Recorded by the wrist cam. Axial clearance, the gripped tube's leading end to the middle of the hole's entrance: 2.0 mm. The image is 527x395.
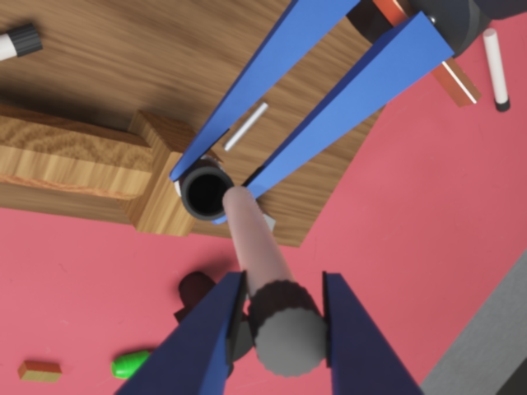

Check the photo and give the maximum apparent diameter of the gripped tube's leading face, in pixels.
28 px
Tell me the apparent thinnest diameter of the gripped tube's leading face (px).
27 px
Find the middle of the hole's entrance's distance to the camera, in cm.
19.8 cm
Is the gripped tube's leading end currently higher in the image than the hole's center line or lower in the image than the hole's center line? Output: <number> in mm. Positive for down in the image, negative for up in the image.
2
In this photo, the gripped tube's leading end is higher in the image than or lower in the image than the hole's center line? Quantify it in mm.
Lower, 2 mm
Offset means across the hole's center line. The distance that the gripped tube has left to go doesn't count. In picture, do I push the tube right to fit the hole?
No
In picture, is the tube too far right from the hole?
Yes
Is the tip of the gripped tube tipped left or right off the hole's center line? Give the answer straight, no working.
Right
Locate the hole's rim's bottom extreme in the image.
(208, 213)
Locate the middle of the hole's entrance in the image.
(208, 194)
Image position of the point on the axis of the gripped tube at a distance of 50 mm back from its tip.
(256, 247)
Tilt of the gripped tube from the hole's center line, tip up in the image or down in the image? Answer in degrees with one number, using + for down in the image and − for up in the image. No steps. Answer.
-6.7
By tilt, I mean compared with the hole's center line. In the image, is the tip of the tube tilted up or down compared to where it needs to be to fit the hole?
up
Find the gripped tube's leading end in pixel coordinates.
(238, 200)
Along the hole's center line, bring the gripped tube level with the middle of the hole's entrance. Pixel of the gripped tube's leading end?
(237, 199)
